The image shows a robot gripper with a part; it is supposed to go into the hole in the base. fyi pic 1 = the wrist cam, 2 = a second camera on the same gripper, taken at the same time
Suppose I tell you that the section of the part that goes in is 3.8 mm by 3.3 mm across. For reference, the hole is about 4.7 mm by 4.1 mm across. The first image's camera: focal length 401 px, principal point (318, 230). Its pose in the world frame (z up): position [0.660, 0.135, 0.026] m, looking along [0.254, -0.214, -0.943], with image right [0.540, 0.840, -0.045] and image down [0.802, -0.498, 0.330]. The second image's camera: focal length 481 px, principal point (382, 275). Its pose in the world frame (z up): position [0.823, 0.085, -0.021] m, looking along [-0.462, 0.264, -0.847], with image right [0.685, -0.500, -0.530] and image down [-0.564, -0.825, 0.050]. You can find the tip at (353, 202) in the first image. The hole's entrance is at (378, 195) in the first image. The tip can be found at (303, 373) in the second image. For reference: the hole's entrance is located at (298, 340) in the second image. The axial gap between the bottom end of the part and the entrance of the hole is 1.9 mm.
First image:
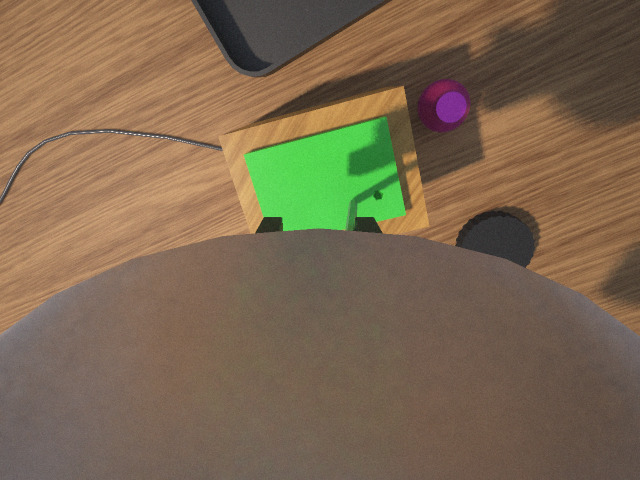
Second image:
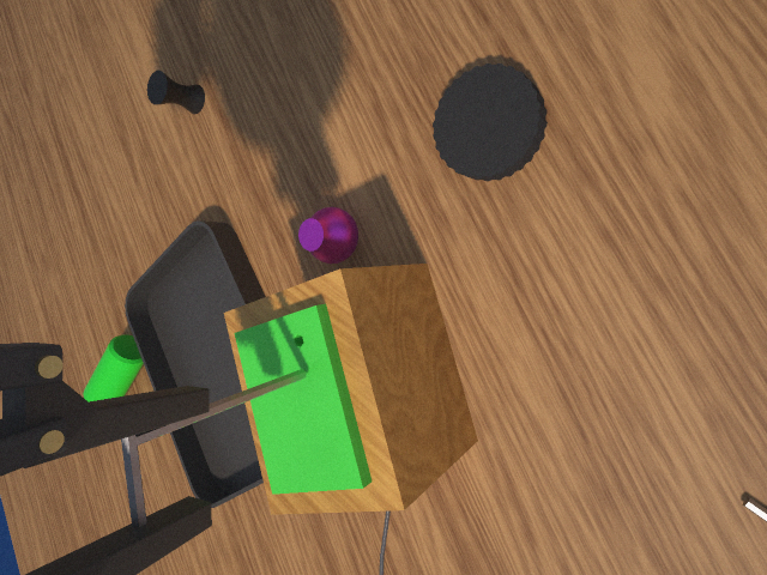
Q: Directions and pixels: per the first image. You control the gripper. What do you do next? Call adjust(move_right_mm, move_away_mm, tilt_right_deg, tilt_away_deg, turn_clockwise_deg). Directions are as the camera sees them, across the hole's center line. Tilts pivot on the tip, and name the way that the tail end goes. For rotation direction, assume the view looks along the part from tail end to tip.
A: adjust(11.8, 0.1, 2, 4, -15)
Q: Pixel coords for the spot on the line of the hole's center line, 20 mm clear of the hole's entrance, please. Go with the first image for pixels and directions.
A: (383, 207)
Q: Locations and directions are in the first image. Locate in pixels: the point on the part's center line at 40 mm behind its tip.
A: (351, 226)
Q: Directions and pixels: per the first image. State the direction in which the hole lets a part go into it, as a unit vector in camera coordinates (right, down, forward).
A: [0.05, -0.33, 0.94]
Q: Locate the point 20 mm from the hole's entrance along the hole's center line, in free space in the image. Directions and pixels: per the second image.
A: (257, 350)
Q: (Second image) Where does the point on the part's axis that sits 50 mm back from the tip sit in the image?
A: (174, 423)
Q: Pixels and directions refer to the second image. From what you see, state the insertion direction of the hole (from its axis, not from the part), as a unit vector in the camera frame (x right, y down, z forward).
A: [0.53, -0.05, 0.85]
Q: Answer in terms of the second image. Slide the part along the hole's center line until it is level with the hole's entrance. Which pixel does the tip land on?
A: (306, 372)
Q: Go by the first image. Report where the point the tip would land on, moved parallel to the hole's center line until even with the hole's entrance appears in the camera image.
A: (353, 201)
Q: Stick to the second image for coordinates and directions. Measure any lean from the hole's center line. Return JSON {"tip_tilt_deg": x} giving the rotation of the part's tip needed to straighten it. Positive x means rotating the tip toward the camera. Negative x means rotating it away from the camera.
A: {"tip_tilt_deg": -4}
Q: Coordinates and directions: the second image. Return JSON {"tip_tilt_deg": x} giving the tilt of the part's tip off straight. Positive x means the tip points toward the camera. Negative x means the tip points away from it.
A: {"tip_tilt_deg": 4}
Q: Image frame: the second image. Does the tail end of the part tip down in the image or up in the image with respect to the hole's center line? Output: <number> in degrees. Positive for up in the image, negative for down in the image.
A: -2
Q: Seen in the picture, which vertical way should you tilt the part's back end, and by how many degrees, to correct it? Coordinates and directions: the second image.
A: Up, 2°
